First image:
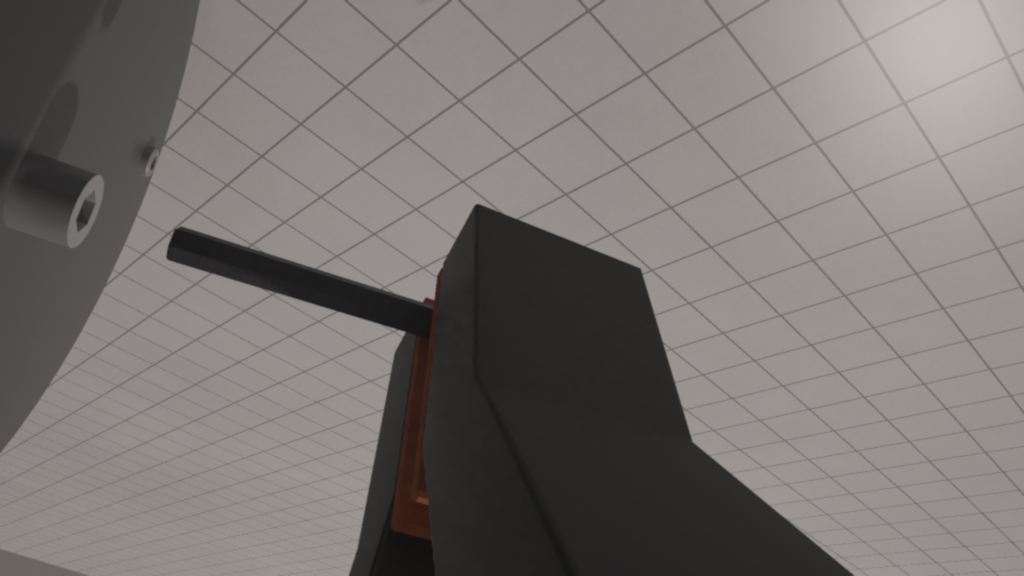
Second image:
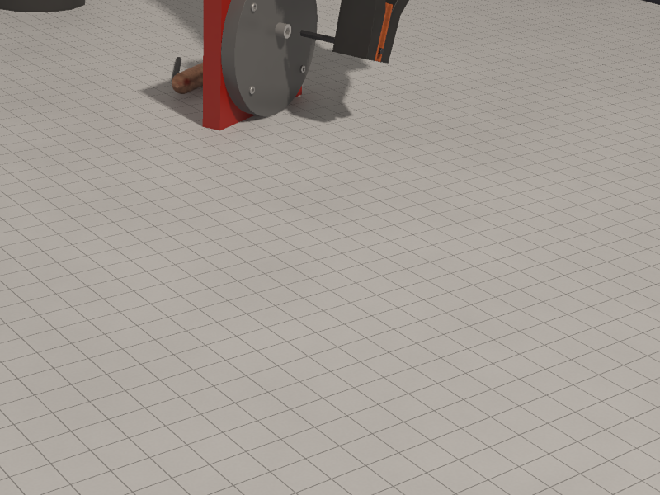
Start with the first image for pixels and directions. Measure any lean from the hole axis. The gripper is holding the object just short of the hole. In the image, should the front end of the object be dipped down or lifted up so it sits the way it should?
up

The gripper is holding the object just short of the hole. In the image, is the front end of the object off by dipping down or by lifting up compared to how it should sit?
down

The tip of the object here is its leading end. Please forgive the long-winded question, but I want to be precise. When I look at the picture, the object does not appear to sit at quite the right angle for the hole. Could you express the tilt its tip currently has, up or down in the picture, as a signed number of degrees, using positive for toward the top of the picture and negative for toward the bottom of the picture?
-2°
